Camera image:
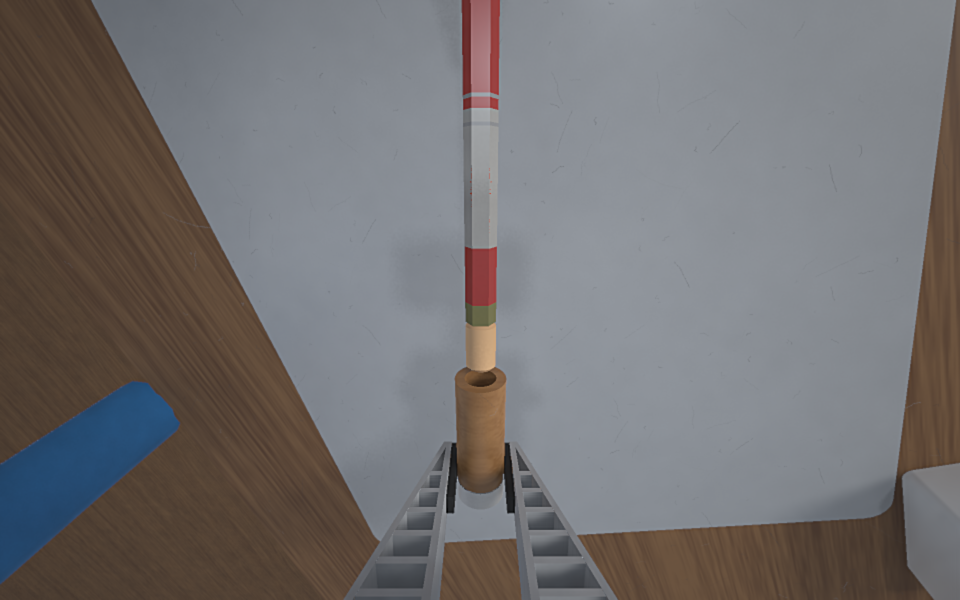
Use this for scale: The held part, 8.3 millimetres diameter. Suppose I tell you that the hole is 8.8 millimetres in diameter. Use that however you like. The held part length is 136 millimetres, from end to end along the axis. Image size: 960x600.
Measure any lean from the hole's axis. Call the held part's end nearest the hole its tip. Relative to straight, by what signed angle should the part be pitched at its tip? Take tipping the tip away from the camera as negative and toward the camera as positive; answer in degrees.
-6°

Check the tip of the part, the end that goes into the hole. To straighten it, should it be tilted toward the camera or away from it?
Away from it

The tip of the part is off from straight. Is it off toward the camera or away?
toward

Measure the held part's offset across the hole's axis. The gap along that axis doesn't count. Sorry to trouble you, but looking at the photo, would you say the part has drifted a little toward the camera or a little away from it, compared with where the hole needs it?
away

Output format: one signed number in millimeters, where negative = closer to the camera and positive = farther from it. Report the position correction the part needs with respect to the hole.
-3.2

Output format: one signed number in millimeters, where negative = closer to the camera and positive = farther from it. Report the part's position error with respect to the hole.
3.2
